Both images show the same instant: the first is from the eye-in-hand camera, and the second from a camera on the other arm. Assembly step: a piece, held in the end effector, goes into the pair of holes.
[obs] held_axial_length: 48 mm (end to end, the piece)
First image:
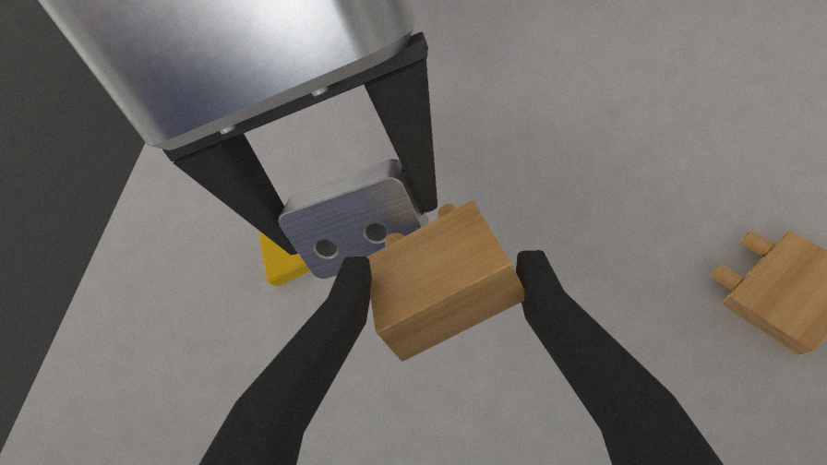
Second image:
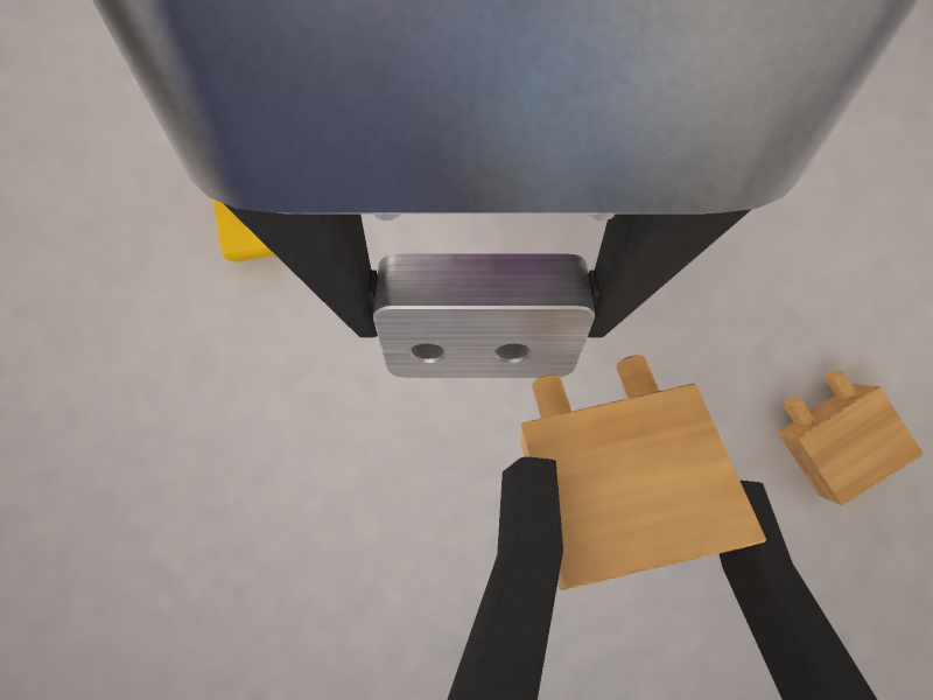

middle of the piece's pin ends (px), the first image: [421, 226]
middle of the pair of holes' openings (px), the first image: [350, 241]
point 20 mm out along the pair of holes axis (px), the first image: [342, 274]
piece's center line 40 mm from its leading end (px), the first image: [446, 297]
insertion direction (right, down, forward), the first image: [0.03, -0.57, 0.82]
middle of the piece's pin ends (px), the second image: [587, 370]
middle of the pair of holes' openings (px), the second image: [470, 353]
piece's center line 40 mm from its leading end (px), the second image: [643, 529]
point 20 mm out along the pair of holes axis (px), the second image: [470, 424]
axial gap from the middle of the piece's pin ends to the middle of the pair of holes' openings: 5 mm
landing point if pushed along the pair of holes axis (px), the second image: [585, 353]
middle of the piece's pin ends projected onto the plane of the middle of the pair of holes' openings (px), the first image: [421, 218]
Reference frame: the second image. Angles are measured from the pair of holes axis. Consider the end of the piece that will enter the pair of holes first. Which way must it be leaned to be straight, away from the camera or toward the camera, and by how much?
Away from the camera, 5°
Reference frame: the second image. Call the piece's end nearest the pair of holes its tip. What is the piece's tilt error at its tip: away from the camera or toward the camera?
The tip is off by 5° toward the camera.
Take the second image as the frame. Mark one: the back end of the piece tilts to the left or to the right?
right
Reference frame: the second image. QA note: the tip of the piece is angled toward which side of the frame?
Left
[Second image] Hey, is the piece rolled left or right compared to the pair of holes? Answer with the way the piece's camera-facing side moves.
left
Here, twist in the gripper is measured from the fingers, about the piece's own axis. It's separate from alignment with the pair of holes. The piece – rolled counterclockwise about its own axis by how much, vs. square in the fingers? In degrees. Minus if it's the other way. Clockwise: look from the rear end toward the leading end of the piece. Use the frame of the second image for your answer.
24
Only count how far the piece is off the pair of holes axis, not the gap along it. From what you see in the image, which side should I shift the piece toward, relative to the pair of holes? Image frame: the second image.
The left
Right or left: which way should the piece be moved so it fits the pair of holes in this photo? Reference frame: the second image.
left
